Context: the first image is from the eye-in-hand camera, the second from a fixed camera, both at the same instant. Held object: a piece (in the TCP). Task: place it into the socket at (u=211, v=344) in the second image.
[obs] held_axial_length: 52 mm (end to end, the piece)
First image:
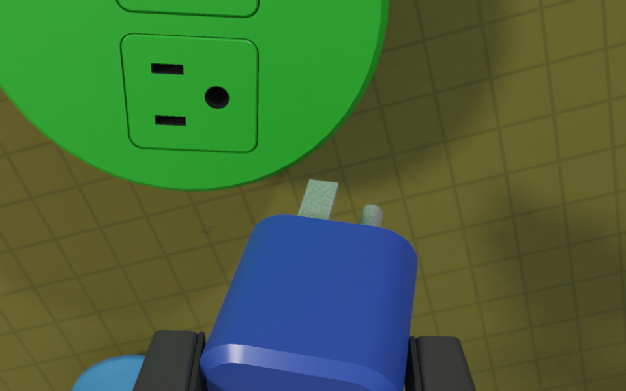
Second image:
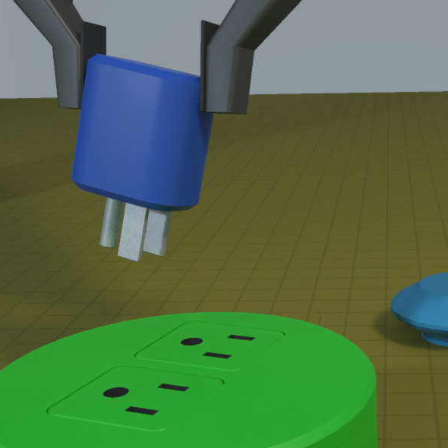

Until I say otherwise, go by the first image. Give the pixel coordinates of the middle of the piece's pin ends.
[346, 208]
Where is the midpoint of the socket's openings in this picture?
[191, 96]
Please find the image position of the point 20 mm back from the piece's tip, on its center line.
[330, 271]
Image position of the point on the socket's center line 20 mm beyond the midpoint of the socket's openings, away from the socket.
[176, 133]
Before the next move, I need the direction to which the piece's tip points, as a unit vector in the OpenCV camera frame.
[0.20, -0.62, 0.76]
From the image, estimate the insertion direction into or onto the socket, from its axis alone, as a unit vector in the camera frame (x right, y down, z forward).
[0.00, -0.51, 0.86]
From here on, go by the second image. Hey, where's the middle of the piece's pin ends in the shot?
[125, 252]
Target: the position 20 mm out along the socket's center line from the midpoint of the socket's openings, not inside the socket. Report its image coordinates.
[205, 269]
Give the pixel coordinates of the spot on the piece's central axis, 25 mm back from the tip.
[139, 165]
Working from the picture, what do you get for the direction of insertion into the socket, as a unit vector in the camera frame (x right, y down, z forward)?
[0.02, 0.95, 0.31]
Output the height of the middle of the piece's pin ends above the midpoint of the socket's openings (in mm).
17
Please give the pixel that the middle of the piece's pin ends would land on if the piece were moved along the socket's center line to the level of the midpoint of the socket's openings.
[131, 308]
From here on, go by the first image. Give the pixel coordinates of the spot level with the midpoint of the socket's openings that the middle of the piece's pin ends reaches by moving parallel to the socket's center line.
[343, 172]
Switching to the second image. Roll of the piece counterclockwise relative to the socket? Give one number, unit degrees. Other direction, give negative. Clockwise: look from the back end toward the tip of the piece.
2
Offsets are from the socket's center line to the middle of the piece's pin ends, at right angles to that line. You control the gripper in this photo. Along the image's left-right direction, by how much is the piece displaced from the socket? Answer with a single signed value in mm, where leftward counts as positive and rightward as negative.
+20 mm
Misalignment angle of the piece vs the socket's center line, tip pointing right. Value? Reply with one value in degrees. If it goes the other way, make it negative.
-14
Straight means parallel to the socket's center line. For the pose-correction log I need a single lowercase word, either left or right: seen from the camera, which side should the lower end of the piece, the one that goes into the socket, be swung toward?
right
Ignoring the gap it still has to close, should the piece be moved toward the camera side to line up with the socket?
Yes
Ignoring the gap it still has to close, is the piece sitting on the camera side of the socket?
No
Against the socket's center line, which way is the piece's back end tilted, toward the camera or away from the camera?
Away
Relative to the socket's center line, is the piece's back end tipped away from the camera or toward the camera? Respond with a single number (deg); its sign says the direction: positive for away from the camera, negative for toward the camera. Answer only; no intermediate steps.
2
